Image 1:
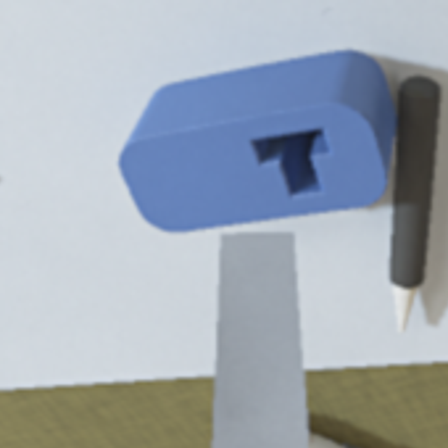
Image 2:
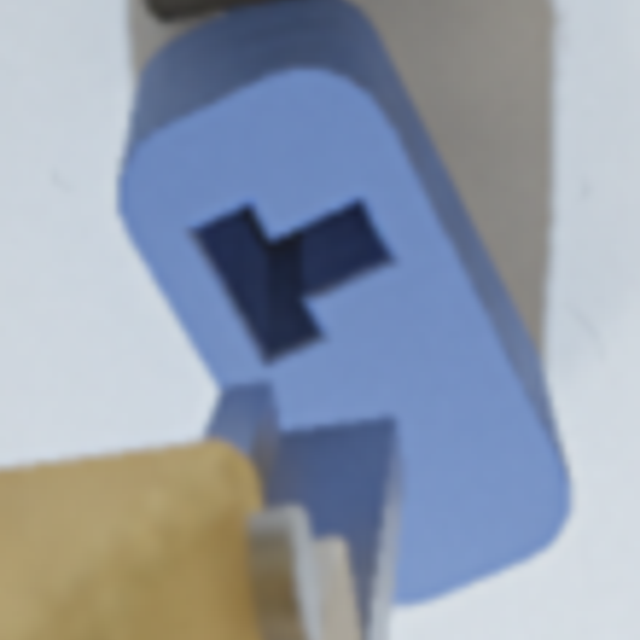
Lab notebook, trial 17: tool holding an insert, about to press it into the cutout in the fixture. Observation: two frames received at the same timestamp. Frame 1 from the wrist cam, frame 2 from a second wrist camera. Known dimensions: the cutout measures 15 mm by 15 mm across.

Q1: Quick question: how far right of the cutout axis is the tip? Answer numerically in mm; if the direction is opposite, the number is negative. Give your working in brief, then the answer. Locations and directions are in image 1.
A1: Tip at [257, 261], cutout at [297, 165]
Gap along the axis ≈ 31.2 mm
Pushed straight in, it lands at [286, 166]
Its miss has a component of 9.7 px left
Scale that way ≈ 4.86 px/mm
Offset = 9.7 / 4.86 = 2.0 mm
So: -2.0
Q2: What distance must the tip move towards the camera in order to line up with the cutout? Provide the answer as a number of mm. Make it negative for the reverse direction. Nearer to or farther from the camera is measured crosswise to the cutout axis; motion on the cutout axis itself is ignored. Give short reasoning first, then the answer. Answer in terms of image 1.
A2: Image 1: tip at [257, 261], cutout at [297, 165]
Image 2: tip at [317, 454], cutout at [303, 263]
Let g be the gap along the axis, d the offset away from image 1's camera, and s the offset to the right in image 1
s ≈ -2.0 mm
In image 1 it looks 18.7 mm out along the axis: 0.57 g + 0.82 d + 0.01 s = 18.7
In image 2 it looks 0.7 mm across the axis (right is positive): 1.0 d + 0.09 s = 0.7
Solving: g = 31.6 mm, d = 0.9 mm
So: 0.9
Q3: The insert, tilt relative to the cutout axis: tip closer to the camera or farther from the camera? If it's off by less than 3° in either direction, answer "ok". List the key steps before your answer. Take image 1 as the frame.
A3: Tip at [257, 261]
30 mm back along its center line: [259, 374]
If it were straight, that would be at [221, 380]
The difference has a component of 13.1 px closer to the camera
At about 4.19 px/mm, that's 13.1 / 4.19 = 3.1 mm
Its back end leans asin(3.1 / 30) = 6° that way, so its tip points farther from the camera
So: farther
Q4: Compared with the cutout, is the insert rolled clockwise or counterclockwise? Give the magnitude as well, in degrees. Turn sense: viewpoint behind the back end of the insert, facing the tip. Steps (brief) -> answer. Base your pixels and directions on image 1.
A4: Across its tip, its midline runs from [221, 261] to [293, 260]
Matched to the cutout, that would run from [223, 270] to [292, 252]
So it's rolled about 17° clockwise
So: clockwise, 17°
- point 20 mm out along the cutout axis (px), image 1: [280, 223]
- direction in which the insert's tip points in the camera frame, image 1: [-0.01, -0.70, 0.71]
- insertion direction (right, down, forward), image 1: [0.19, -0.73, 0.65]
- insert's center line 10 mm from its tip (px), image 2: [307, 498]
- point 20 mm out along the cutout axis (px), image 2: [305, 365]
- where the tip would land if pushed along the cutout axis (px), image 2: [311, 283]
